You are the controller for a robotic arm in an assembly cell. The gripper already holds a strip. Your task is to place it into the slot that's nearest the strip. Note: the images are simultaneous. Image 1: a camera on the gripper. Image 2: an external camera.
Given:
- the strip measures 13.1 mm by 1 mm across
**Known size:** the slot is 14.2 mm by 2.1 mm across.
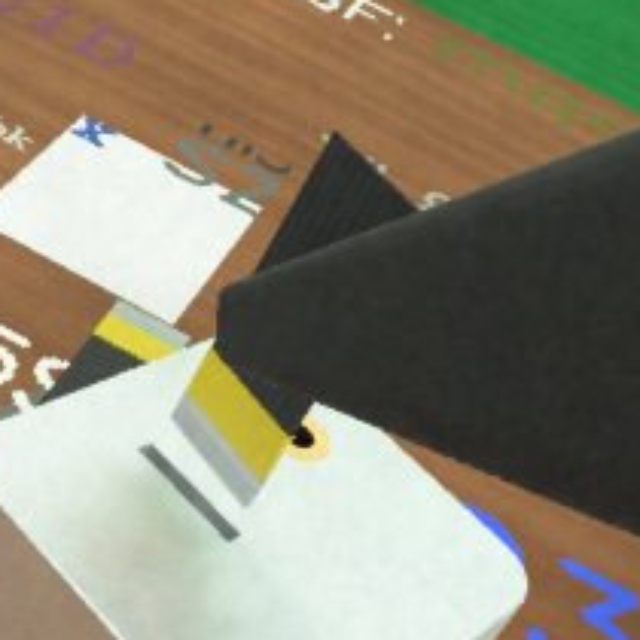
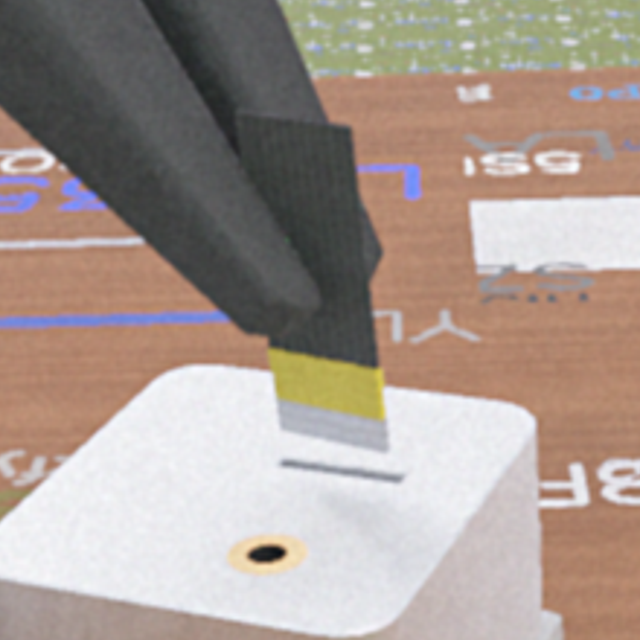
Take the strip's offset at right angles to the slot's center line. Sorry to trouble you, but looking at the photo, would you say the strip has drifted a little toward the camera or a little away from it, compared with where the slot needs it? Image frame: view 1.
away
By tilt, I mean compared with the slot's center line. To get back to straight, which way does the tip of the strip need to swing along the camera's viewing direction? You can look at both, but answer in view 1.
Away from the camera
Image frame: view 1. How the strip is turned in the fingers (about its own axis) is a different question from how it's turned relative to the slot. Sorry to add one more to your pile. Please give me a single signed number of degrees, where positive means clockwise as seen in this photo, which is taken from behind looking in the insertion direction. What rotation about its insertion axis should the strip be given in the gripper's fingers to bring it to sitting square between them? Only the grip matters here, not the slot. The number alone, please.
15
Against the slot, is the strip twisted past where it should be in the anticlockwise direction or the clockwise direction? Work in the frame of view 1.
clockwise
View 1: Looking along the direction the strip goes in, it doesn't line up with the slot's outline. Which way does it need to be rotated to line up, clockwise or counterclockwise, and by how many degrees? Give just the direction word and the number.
counterclockwise 8
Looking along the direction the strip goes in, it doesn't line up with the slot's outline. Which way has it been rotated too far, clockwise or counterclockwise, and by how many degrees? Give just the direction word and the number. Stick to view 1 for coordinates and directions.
clockwise 8
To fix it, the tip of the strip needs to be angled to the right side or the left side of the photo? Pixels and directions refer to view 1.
It needs to be angled to the right side.
